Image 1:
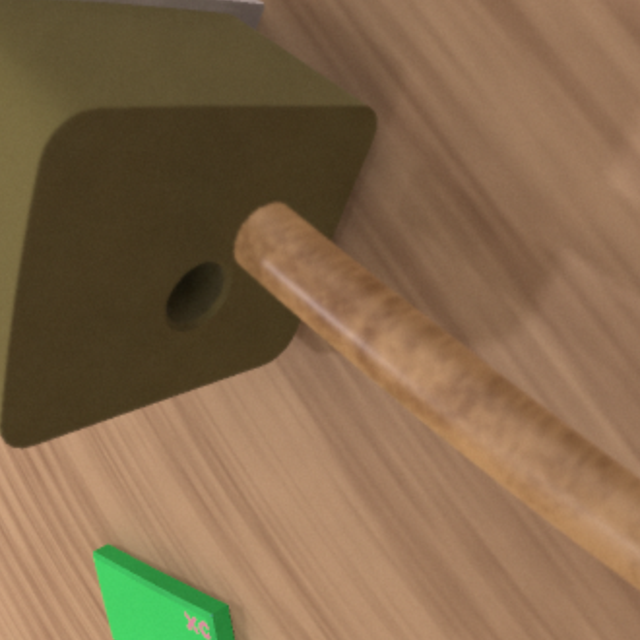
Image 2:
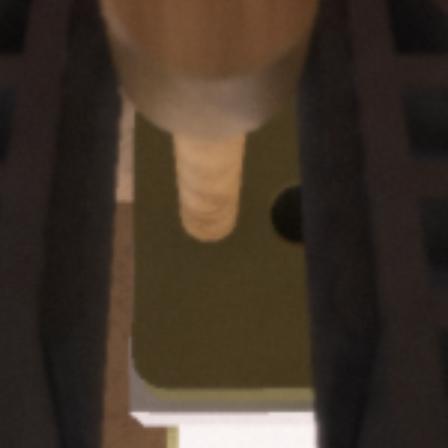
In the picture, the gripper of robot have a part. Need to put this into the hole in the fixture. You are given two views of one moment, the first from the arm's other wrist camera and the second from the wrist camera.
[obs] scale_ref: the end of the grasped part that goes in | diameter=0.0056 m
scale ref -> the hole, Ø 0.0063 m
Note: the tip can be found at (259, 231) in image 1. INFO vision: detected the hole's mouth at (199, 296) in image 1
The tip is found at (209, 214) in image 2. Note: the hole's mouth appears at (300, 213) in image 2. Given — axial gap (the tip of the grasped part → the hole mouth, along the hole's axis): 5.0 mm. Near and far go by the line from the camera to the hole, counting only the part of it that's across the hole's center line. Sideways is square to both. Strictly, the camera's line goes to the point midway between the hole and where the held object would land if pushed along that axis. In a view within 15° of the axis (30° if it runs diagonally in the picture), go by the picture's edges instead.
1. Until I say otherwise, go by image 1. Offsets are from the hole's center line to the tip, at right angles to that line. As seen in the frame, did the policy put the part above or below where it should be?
Above
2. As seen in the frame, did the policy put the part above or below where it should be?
Above
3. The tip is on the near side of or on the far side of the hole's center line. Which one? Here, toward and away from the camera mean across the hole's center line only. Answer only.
Near side
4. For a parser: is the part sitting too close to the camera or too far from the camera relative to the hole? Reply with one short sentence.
It is too close to the camera.
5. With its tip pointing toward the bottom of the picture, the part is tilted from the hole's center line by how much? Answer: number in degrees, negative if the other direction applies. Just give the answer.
0
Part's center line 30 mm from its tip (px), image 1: (581, 490)
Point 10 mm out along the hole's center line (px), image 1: (275, 368)
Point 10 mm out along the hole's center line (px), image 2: (307, 192)
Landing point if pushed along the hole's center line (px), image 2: (209, 224)
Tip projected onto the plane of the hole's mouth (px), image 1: (219, 197)
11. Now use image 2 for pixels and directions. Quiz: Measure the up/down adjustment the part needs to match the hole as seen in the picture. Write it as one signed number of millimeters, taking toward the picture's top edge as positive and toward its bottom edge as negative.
+1.2 mm
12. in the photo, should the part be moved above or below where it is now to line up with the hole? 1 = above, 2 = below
1
